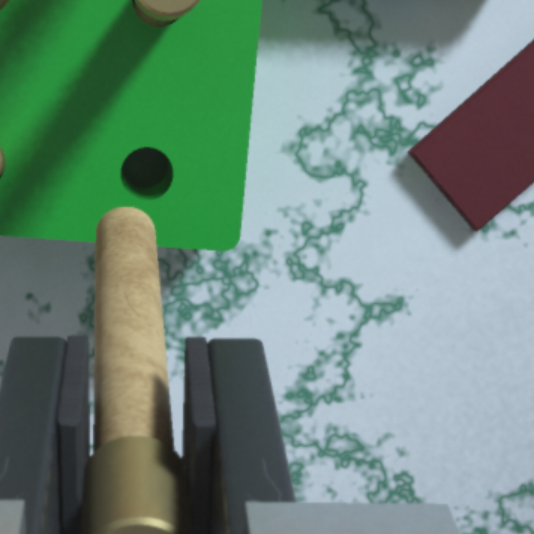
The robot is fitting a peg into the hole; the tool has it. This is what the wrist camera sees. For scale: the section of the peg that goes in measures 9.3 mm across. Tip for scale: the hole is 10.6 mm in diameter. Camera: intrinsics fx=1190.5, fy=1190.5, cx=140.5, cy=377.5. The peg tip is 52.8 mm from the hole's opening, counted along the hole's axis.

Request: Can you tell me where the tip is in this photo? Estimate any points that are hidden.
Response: (125, 231)

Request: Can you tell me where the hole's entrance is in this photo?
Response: (146, 173)

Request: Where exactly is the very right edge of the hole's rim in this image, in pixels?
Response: (173, 173)

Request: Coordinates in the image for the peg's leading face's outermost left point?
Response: (102, 231)

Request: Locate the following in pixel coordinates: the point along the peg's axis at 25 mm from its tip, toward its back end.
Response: (128, 306)

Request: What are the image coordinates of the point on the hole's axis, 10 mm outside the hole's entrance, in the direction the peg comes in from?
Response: (147, 178)

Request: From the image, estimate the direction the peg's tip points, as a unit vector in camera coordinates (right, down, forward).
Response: [-0.03, -0.52, 0.85]

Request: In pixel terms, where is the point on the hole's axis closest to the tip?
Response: (153, 200)

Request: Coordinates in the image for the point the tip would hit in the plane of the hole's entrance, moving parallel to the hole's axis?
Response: (124, 198)

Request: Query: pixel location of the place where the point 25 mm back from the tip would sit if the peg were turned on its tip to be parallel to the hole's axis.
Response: (125, 254)

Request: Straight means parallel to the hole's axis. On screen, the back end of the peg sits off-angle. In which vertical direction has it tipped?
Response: Down

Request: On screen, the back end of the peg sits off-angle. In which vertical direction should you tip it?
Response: Up

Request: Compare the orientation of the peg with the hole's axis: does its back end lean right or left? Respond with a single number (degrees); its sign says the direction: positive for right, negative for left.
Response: 1

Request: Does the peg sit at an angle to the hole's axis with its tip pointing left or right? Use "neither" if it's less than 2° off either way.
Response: neither

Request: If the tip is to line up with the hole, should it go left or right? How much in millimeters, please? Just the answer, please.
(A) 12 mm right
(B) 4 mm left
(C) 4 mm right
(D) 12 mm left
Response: C

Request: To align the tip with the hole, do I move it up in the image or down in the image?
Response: up
